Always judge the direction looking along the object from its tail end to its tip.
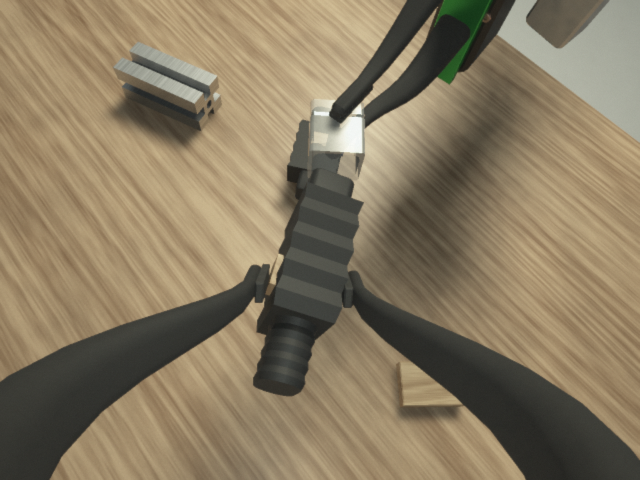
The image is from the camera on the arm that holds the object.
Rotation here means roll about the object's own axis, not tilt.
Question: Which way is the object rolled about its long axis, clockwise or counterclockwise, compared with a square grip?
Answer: Clockwise
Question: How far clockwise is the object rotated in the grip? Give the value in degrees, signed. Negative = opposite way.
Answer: 13
